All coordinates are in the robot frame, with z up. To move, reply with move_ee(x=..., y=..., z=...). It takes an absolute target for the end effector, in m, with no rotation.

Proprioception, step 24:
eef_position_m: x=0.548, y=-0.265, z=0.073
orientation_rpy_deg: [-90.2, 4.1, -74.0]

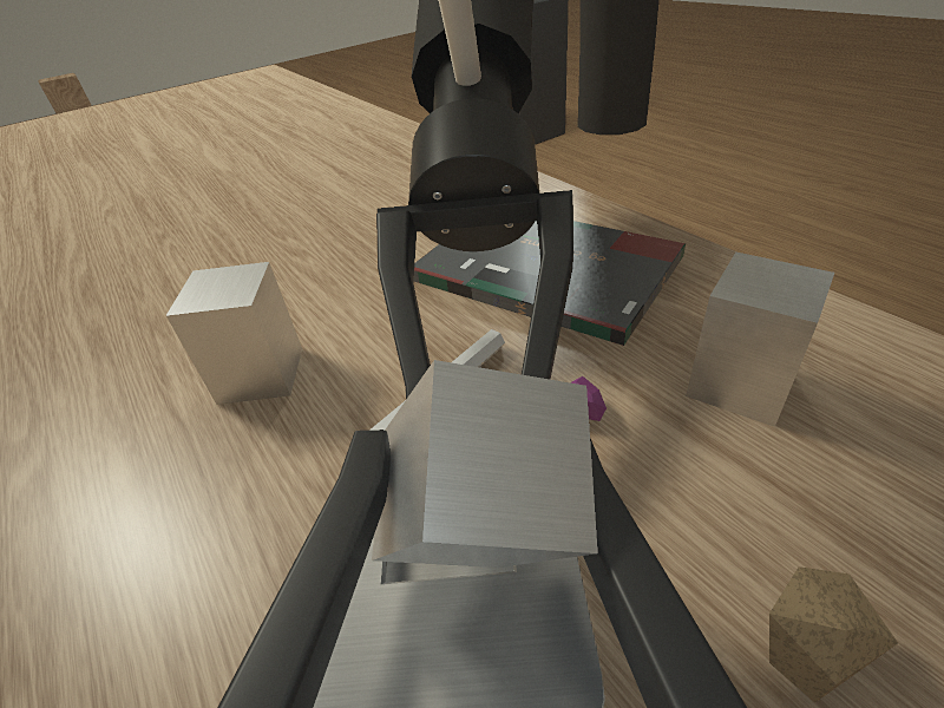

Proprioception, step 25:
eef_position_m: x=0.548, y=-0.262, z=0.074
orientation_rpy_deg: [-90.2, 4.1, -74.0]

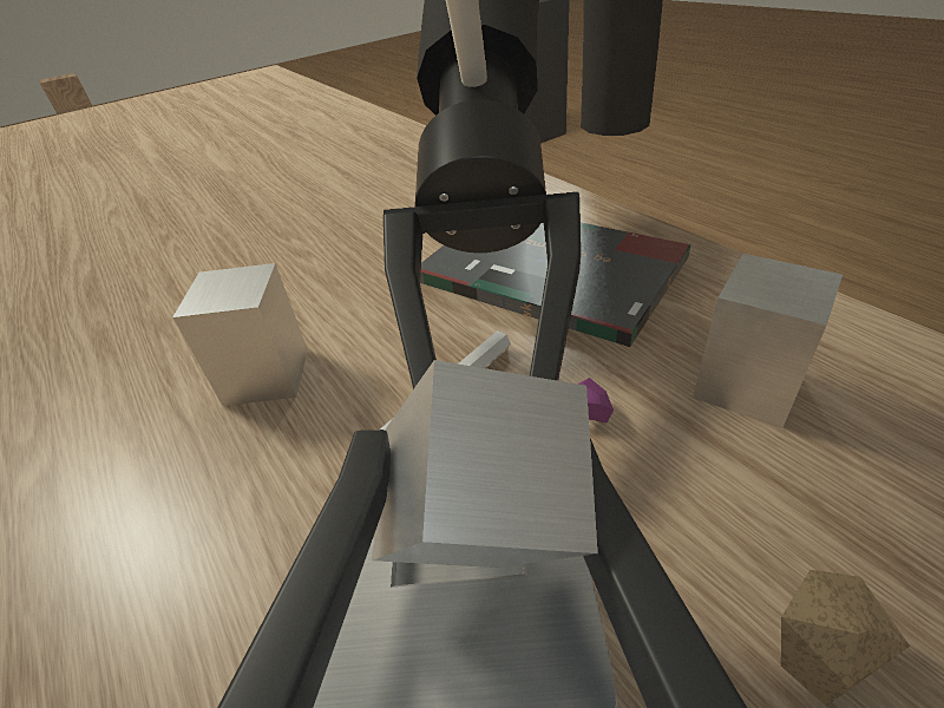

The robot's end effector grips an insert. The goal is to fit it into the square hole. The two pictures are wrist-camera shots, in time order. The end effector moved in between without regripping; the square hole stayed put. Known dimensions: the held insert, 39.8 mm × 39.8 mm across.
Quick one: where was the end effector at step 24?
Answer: x=0.548, y=-0.265, z=0.073
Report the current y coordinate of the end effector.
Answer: -0.262 m
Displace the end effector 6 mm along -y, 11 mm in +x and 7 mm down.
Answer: move_ee(x=0.559, y=-0.268, z=0.067)
